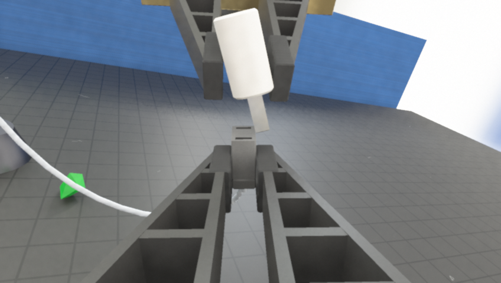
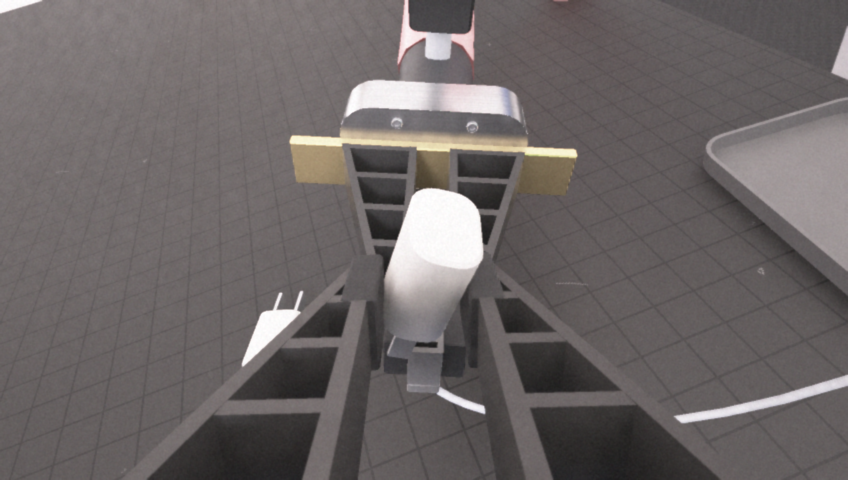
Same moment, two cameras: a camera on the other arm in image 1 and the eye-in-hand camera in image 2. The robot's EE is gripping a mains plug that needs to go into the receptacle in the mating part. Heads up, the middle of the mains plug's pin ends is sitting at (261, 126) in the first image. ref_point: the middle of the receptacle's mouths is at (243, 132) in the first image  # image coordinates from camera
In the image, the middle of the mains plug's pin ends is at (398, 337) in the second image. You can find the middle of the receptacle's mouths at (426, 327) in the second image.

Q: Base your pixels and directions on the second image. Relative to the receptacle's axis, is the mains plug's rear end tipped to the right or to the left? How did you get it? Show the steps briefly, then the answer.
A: Tip at (398, 337)
30 mm back along its center line: (425, 275)
If it were straight, that would be at (398, 270)
The difference has a component of 26.7 px to the right
At about 3.82 px/mm, that's 26.7 / 3.82 = 7.0 mm
Its rear end leans asin(7.0 / 30) = 13° that way, so its tip points to the left
=> Right
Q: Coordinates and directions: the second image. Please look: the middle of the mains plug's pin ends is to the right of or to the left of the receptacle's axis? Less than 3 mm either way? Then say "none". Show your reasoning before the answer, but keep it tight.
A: Tip at (398, 337), receptacle at (426, 327)
Gap along the axis ≈ 1.0 mm
Pushed straight in, it lands at (398, 339)
Its miss has a component of 27.5 px to the left
Scale that way ≈ 3.27 px/mm
Offset = 27.5 / 3.27 = 8.4 mm
=> Left
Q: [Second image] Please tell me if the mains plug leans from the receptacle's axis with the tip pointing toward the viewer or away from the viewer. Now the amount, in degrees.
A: Away, 1°
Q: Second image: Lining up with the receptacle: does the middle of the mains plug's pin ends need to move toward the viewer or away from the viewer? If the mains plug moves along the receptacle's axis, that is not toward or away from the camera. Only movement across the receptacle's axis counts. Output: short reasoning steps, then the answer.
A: The second image: tip at (398, 337), receptacle at (426, 327)
The first image: tip at (261, 126), receptacle at (243, 132)
Let g be the gap along the axis, d the offset away from the second image's camera, and s the offset to the right in the second image
s ≈ -8.4 mm
In the second image it looks -3.7 mm out along the axis: 0.59 g + 0.8 d + 0.03 s = -3.7
In the first image it looks 2.7 mm out along the axis: 0.93 g - 0.36 d - 0.01 s = 2.7
Solving: g = 0.9 mm, d = -5.0 mm
=> Away
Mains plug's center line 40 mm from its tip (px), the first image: (240, 38)
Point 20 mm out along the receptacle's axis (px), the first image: (243, 88)
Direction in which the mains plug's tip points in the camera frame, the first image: [0.23, 0.90, 0.36]
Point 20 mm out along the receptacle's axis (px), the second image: (429, 284)
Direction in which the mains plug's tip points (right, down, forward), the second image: [-0.27, 0.67, 0.69]
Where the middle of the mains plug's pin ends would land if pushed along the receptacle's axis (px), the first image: (261, 128)
